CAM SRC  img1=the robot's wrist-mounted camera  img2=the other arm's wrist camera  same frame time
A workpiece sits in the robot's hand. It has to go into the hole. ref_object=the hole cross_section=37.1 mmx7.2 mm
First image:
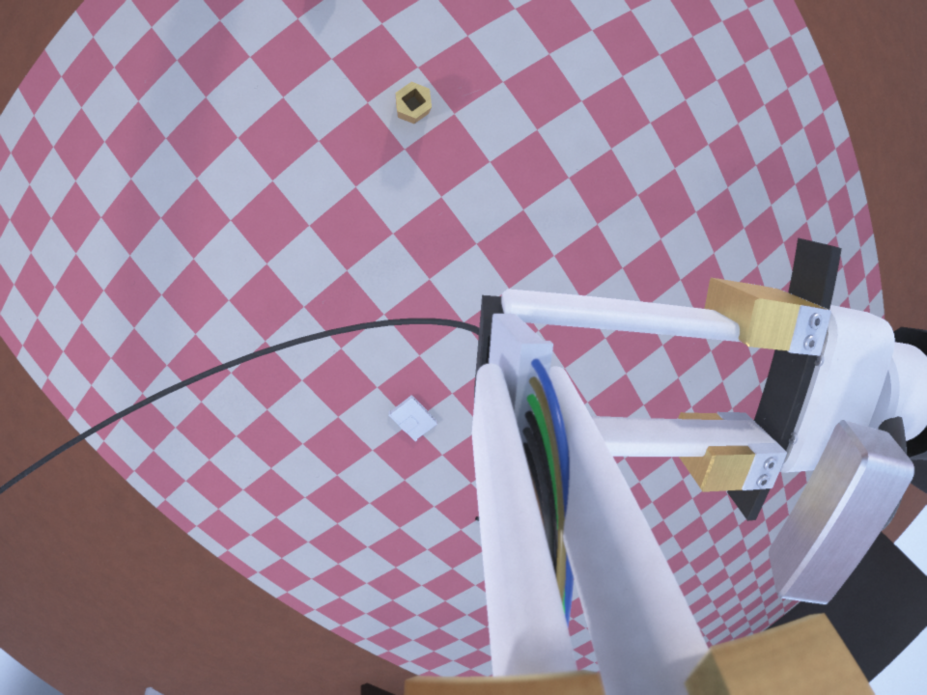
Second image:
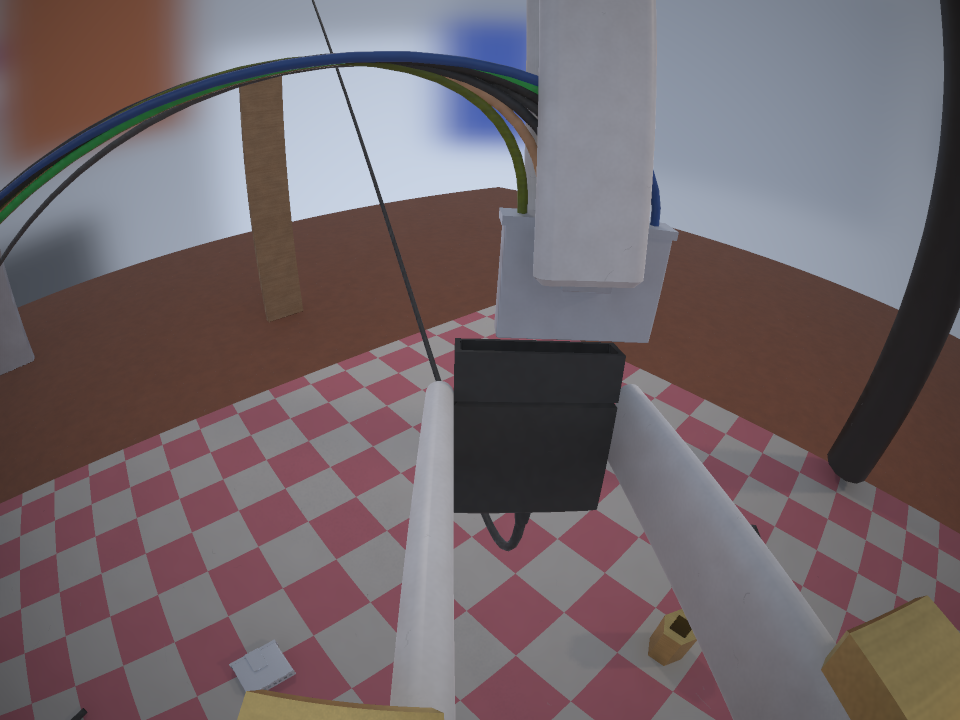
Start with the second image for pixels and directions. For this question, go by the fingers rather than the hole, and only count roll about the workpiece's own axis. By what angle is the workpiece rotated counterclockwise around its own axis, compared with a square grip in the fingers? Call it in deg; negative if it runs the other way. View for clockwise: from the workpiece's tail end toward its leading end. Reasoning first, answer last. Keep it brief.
Across its leading end, its midline runs from (494, 331) to (644, 336)
Square in the fingers, that would run from (494, 331) to (644, 337)
So it's rolled about 0°
So: 0

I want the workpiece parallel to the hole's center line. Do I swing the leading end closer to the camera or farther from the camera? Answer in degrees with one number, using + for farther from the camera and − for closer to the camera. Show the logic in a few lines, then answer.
Leading end at (572, 334)
10 mm back along its center line: (579, 294)
If it were straight, that would be at (577, 292)
The difference has a component of 1.6 px closer to the camera
At about 0.9 px/mm, that's 1.6 / 0.9 = 1.8 mm
Its tail end leans asin(1.8 / 10) = 10° that way, so its leading end points farther from the camera
So: -10

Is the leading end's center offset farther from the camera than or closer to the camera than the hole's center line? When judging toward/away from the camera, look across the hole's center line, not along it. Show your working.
The second image: leading end at (572, 334), hole at (539, 346)
The first image: leading end at (499, 375), hole at (495, 394)
Let g be the gap along the axis, d the offset away from the second image's camera, and s the offset to the right in the second image
s ≈ 7.4 mm
In the second image it looks 3.7 mm out along the axis: 0.95 g + 0.32 d - 0.01 s = 3.7
In the first image it looks 1.6 mm across the axis (right is positive): -0.91 d + 0.41 s = 1.6
Solving: g = 3.4 mm, d = 1.6 mm
So: Farther
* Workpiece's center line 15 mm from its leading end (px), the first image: (513, 398)
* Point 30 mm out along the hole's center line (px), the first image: (500, 448)
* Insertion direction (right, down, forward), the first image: [0.02, -0.33, 0.94]
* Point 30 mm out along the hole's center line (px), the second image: (550, 216)
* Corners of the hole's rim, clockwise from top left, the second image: (460, 339), (610, 344), (619, 353), (460, 349)
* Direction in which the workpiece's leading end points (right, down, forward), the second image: [-0.06, 0.85, 0.52]
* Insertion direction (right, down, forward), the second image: [-0.04, 0.94, 0.35]
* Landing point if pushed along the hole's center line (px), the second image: (571, 347)
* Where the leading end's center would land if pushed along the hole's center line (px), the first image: (498, 371)

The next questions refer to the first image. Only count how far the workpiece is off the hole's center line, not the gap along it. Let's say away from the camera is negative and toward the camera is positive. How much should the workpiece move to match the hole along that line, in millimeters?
-7.3 mm
